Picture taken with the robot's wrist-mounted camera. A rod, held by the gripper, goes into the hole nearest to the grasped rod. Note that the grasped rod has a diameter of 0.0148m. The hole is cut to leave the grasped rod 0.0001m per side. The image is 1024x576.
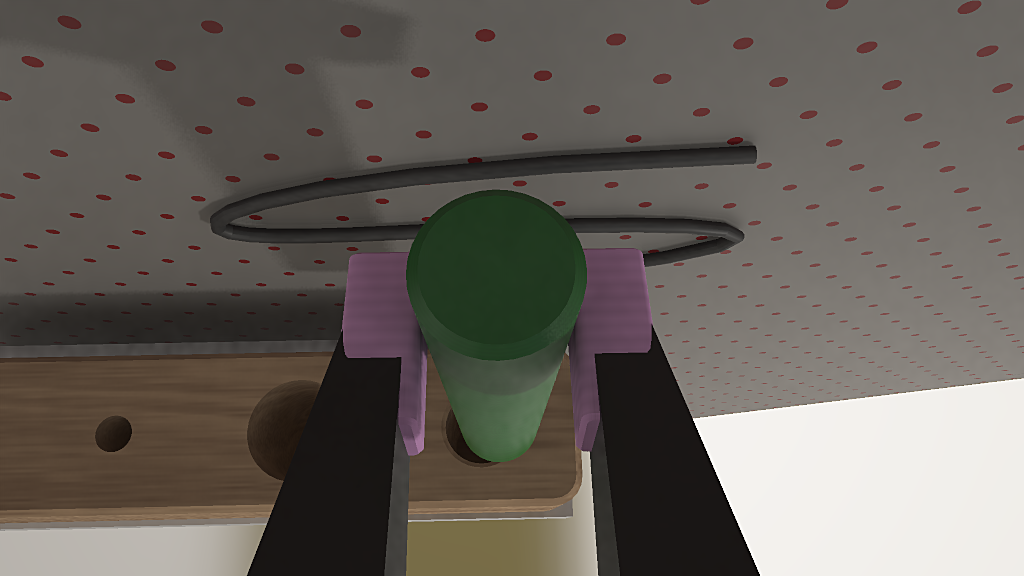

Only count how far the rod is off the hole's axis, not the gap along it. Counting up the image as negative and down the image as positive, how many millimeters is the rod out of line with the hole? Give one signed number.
+1 mm

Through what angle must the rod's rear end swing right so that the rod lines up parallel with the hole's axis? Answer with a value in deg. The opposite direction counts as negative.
0

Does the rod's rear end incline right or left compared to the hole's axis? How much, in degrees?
0°

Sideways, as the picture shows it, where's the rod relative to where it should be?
Too far right

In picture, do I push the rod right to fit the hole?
No

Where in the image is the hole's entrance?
[481, 426]

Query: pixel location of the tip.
[499, 423]

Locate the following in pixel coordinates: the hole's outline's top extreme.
[481, 390]

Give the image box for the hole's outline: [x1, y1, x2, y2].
[445, 390, 517, 462]

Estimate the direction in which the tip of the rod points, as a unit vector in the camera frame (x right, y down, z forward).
[-0.01, 0.31, 0.95]

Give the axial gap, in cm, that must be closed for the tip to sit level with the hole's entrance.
Can't tell exactly when looking along the axis: probably 0.5 to 2.2 cm. A side view would settle it.

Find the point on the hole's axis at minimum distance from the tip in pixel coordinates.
[480, 418]

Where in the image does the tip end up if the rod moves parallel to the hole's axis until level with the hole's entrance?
[499, 431]
